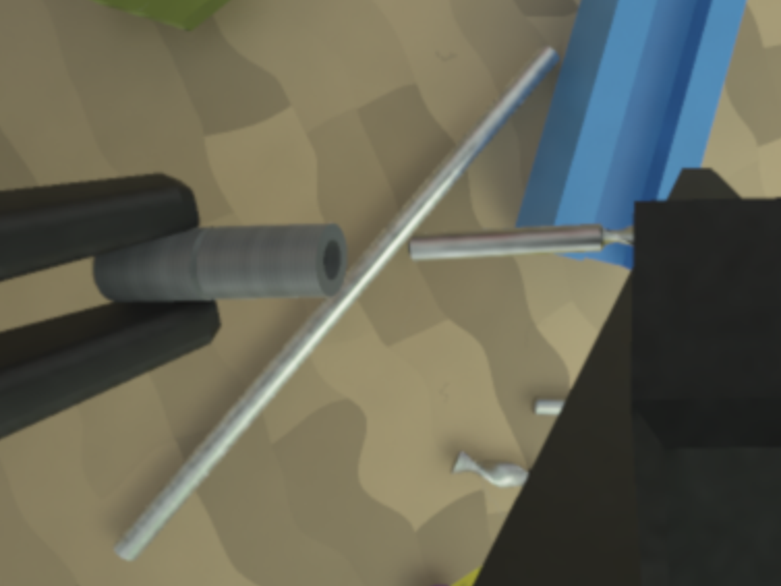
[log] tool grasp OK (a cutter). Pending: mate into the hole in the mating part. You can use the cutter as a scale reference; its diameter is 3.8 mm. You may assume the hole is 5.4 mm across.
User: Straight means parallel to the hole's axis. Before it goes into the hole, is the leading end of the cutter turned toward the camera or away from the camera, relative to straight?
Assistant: toward
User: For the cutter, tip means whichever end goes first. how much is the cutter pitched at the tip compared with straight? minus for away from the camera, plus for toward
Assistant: +4°
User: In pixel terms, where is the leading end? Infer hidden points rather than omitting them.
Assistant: (411, 247)
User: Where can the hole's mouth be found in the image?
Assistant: (332, 259)
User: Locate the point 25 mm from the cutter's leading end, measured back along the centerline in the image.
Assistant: (599, 237)
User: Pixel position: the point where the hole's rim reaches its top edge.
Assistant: (333, 239)
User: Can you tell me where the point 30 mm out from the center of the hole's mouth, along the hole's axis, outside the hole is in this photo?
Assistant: (558, 253)
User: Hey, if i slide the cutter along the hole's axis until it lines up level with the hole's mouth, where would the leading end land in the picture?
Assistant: (333, 249)
